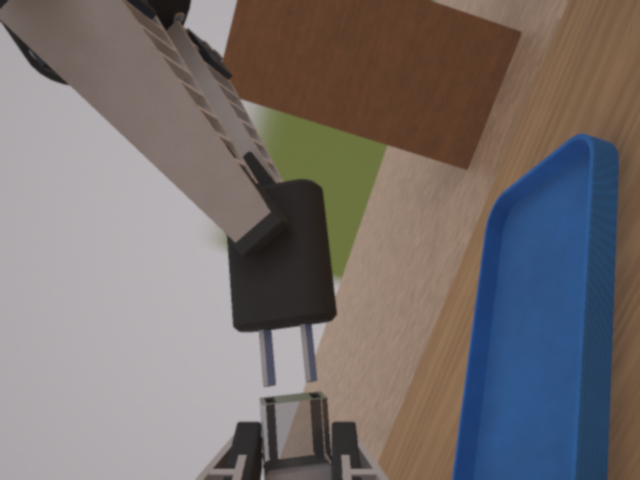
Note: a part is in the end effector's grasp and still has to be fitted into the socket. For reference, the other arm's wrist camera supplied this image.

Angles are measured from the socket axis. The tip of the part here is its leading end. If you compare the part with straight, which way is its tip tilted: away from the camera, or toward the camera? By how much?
Toward the camera, 10 degrees

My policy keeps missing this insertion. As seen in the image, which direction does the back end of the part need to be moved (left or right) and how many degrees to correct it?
Right, 2 degrees

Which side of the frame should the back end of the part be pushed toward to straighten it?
Right

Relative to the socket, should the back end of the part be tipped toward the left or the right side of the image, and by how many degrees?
Toward the right side, 2 degrees
